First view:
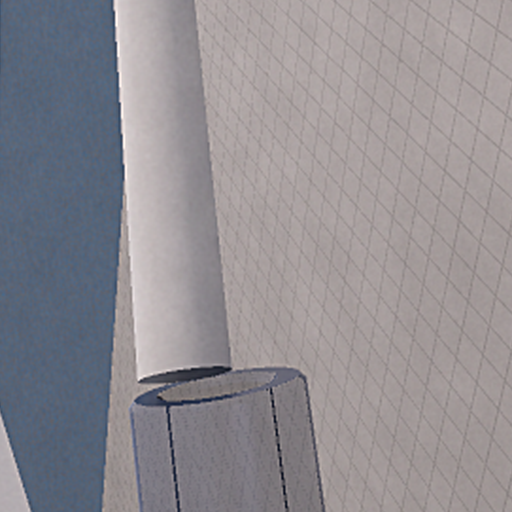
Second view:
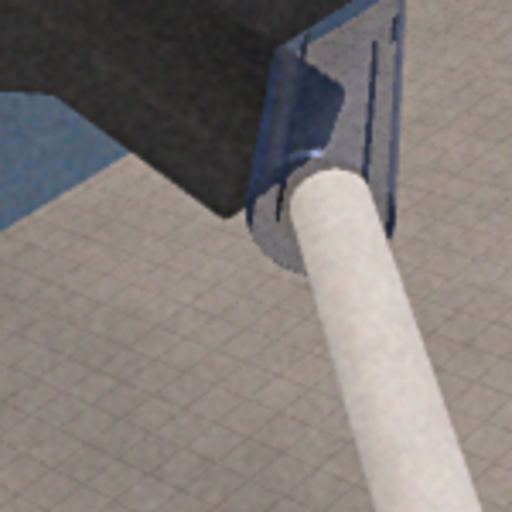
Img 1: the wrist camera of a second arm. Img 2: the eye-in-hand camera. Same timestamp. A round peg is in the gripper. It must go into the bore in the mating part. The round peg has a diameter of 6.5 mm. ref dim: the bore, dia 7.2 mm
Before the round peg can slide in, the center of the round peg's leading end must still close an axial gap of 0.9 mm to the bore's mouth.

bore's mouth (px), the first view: x=217, y=385
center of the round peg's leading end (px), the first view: x=185, y=375
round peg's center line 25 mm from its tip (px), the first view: x=157, y=38
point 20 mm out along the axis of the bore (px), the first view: x=182, y=91
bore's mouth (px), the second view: x=320, y=218
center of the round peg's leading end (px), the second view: x=330, y=203
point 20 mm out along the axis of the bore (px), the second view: x=302, y=374
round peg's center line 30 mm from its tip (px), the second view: x=417, y=478
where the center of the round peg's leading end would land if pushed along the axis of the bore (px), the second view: x=331, y=197
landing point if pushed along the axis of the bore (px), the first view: x=186, y=390

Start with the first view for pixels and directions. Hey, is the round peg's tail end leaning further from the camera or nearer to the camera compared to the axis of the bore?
further

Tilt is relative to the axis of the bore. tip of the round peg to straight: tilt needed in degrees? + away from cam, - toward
+15°

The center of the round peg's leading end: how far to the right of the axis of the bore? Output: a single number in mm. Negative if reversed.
-2.1

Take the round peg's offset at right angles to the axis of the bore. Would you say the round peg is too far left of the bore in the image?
Yes

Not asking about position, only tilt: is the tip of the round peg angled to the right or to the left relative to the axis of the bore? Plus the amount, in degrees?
left, 2°

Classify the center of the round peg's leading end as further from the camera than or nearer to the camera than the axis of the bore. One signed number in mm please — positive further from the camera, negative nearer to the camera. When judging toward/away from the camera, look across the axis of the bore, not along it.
0.5
